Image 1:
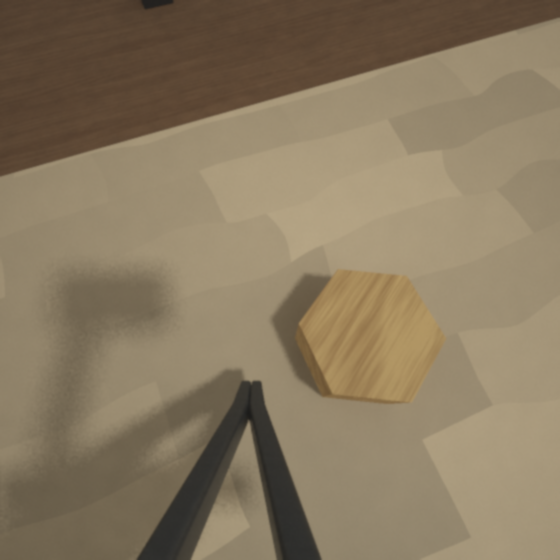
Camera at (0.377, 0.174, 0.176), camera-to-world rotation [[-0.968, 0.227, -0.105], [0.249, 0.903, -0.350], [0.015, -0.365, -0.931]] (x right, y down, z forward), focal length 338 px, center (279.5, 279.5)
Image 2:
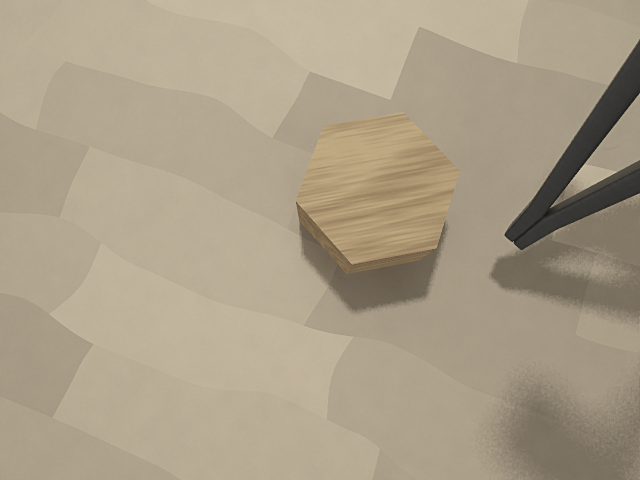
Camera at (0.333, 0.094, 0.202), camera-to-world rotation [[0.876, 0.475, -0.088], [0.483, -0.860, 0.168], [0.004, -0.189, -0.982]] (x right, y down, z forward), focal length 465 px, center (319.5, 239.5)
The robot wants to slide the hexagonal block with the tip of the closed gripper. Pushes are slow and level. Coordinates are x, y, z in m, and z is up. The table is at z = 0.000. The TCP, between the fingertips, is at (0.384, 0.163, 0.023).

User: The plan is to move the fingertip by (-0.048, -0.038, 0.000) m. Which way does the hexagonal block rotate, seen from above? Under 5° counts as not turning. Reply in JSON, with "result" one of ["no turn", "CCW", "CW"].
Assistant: {"result": "CW"}

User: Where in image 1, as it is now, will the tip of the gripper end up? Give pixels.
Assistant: (329, 286)

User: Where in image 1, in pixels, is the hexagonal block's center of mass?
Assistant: (363, 338)
